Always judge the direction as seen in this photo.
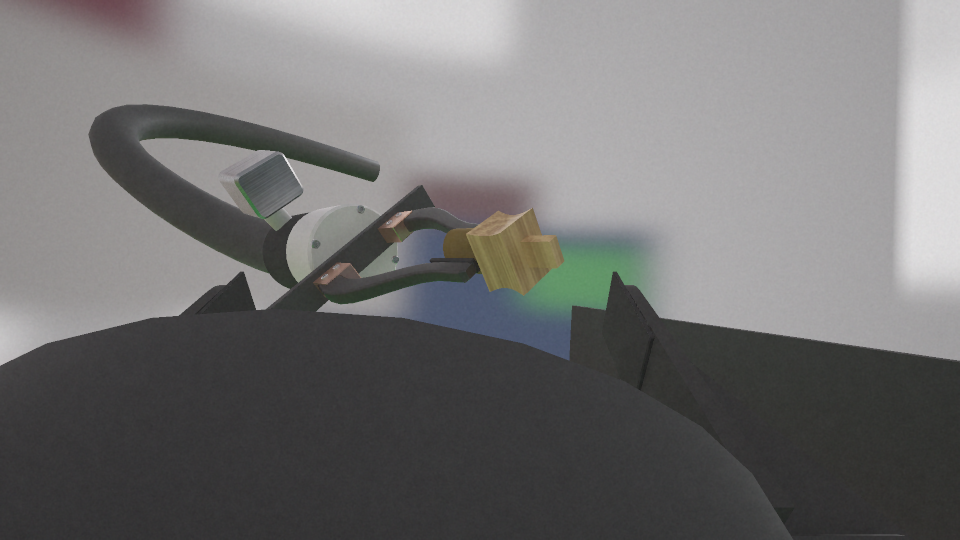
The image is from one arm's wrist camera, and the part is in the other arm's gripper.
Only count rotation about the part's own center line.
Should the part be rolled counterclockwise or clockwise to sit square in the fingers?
Counterclockwise
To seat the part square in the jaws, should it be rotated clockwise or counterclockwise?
Counterclockwise
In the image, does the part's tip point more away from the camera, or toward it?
Toward
